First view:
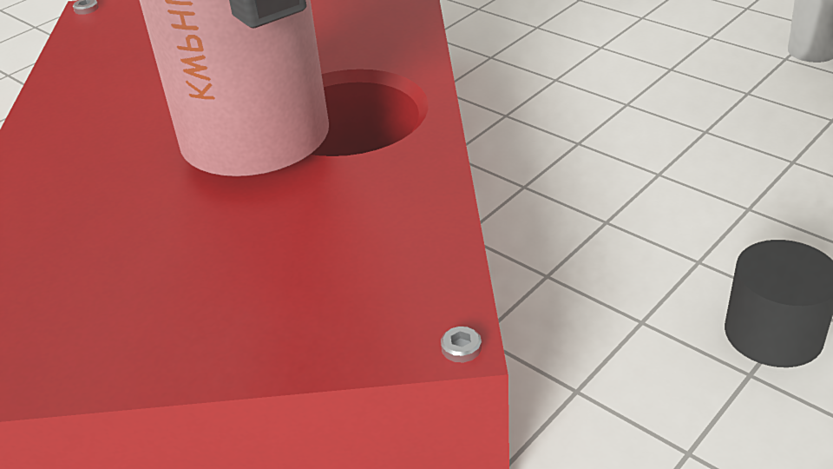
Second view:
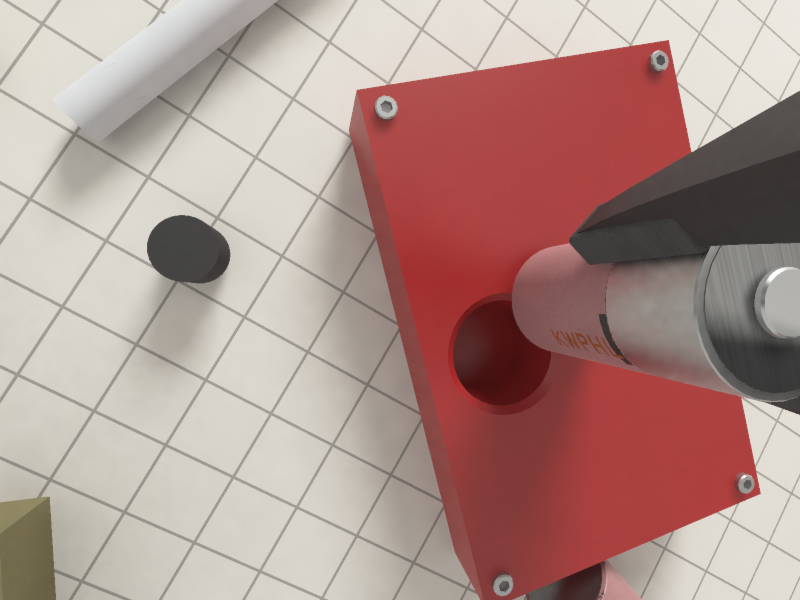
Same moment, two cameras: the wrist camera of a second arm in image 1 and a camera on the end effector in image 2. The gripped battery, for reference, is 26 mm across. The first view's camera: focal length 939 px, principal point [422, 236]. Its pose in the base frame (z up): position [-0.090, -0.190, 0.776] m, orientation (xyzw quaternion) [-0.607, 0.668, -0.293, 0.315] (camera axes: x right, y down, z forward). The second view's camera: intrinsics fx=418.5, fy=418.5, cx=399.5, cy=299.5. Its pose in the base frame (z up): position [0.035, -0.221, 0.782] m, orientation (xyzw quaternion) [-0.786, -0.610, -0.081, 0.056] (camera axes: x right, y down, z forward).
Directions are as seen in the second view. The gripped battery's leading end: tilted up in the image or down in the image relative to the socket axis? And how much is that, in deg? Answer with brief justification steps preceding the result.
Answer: Leading end at [559, 299]
50 mm back along its center line: [780, 302]
If it were straight, that would be at [780, 302]
The difference has a component of 0.0 px down in the image
At about 7.72 px/mm, that's 0.0 / 7.72 = 0.0 mm
Its tail end leans asin(0.0 / 50) = 0° that way
So: 0°
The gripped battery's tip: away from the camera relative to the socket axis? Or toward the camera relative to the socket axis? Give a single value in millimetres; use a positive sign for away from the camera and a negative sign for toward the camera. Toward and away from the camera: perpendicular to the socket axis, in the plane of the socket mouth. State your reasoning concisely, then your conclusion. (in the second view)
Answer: The second view: leading end at [559, 299], socket at [506, 353]
The first view: leading end at [254, 134], socket at [346, 109]
Let g be the gap along the axis, d the offset away from the second view's camera, and s the offset downward in the second view
s ≈ -15.2 mm
In the second view it looks 8.5 mm out along the axis: 0.45 g + 0.88 d + 0.14 s = 8.5
In the first view it looks -2.2 mm out along the axis: 0.86 g + 0.23 d + 0.46 s = -2.2
Solving: g = 2.7 mm, d = 10.7 mm
So: 10.7
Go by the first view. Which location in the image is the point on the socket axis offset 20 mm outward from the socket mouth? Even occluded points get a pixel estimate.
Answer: [332, 9]
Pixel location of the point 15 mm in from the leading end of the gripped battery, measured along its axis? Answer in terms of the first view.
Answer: [238, 57]
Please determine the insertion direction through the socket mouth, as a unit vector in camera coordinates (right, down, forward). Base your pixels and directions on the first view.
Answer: [0.07, 0.77, 0.63]
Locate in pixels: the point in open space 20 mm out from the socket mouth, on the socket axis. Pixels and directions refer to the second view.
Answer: [551, 367]
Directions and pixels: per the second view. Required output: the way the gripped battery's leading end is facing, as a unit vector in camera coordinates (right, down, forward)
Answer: [-0.20, -0.01, 0.98]
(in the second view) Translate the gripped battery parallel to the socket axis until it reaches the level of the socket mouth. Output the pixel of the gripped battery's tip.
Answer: [553, 299]
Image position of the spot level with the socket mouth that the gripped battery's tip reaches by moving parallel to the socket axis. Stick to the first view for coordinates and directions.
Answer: [257, 147]
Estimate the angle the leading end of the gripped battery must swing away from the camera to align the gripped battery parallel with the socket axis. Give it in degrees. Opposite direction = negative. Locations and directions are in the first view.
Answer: 0
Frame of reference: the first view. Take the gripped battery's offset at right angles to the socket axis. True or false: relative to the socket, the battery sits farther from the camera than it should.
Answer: False
